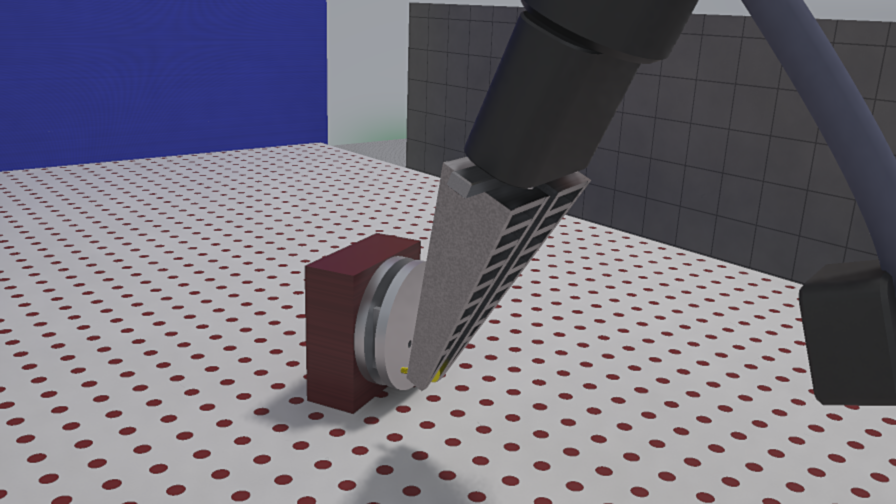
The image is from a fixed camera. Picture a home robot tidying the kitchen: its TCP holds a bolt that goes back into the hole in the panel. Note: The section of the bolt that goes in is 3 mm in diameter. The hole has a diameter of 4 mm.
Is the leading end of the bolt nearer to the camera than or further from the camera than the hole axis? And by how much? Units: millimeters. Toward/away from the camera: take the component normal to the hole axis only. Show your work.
Tip at (402, 370), hole at (409, 344)
Gap along the axis ≈ 13.0 mm
Pushed straight in, it lands at (377, 363)
Its miss has a component of 26.6 px nearer to the camera
Scale that way ≈ 0.93 px/mm
Offset = 26.6 / 0.93 = 28.6 mm
Answer: Nearer, 28.6 mm
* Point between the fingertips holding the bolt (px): (424, 378)
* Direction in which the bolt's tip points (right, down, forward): [-0.80, 0.00, 0.60]
